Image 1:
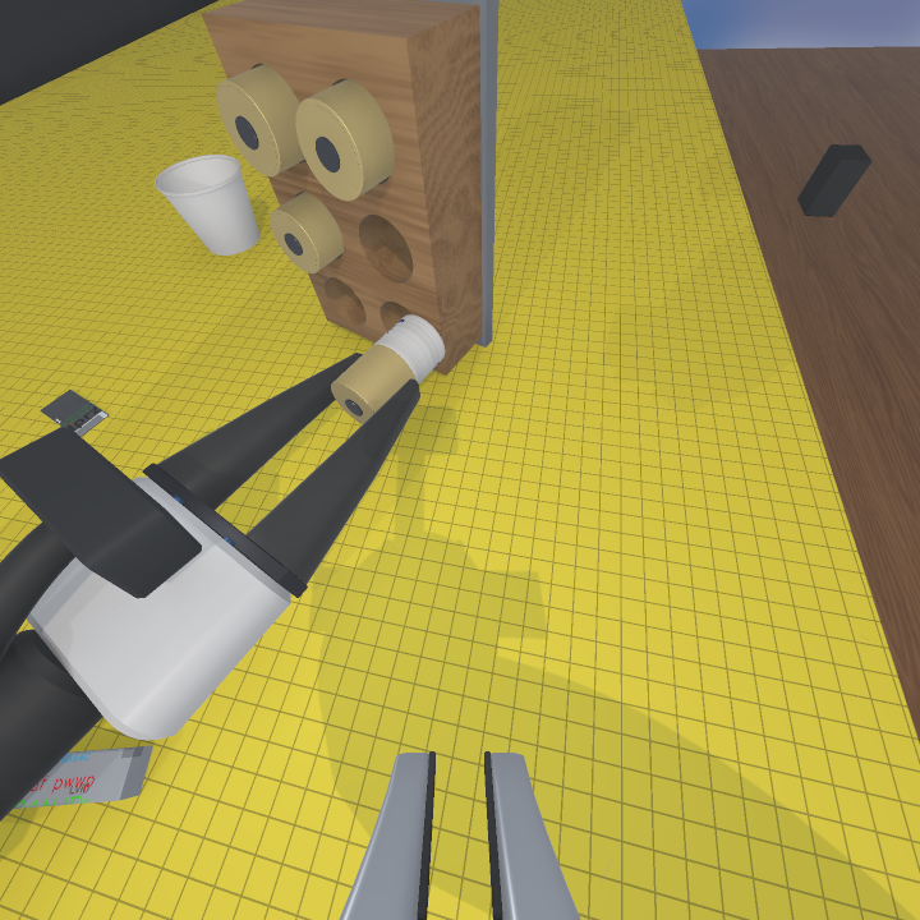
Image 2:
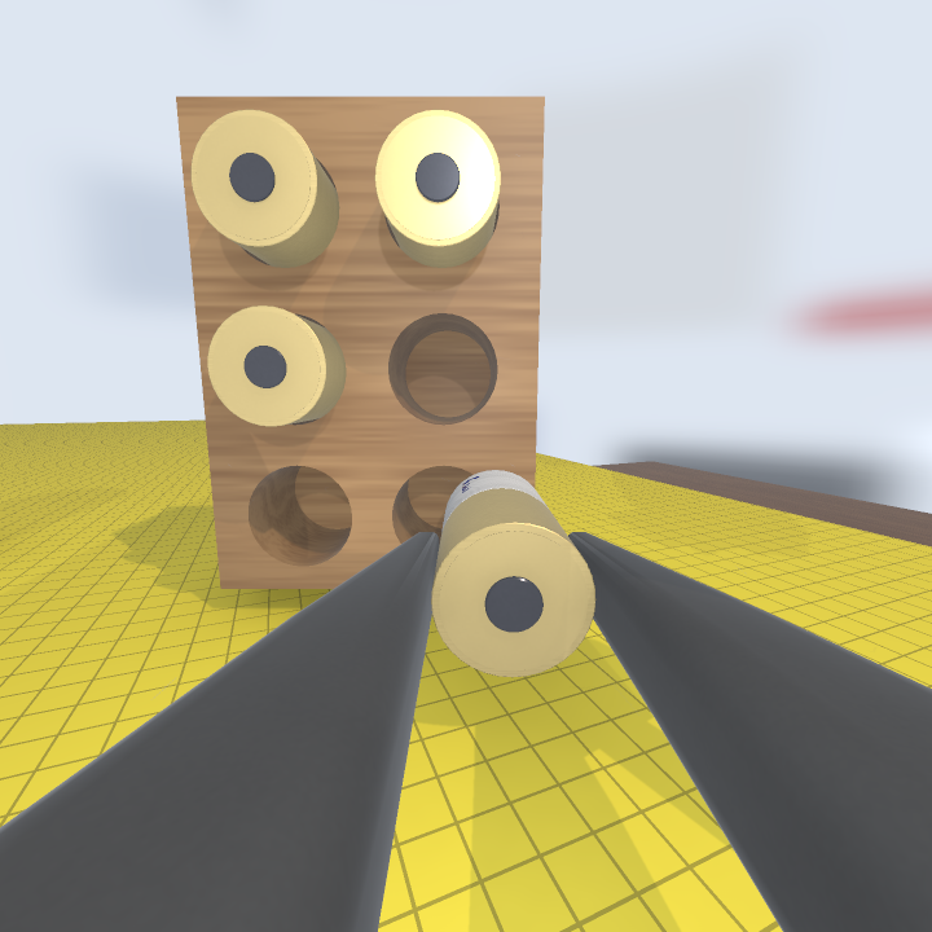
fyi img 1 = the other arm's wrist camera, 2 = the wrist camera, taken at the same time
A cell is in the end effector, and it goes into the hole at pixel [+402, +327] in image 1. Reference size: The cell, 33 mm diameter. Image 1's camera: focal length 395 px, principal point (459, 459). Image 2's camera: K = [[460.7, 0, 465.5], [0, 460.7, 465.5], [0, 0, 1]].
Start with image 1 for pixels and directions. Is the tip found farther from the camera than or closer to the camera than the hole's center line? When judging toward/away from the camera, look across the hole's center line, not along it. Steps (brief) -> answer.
Image 1: tip at (422, 339), hole at (402, 327)
Image 2: tip at (494, 518), hole at (444, 516)
Let g be the gap along the axis, d the offset away from image 1's camera, and s the offset downward in image 1
s ≈ 12.9 mm
In image 1 it looks -4.6 mm out along the axis: 0.84 g + 0.54 d - 0.02 s = -4.6
In image 2 it looks -2.1 mm out along the axis: 0.27 g + 0.83 d + 0.49 s = -2.1
Solving: g = 1.7 mm, d = -10.7 mm
Answer: Closer
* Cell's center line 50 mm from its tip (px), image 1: (368, 393)
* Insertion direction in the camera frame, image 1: [0.56, -0.72, 0.41]
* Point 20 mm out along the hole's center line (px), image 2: (440, 535)
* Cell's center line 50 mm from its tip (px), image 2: (508, 580)
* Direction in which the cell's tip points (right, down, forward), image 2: [0.00, -0.16, 0.99]
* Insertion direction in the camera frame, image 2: [0.00, -0.16, 0.99]
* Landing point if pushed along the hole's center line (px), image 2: (494, 517)
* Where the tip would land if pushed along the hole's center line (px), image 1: (424, 337)
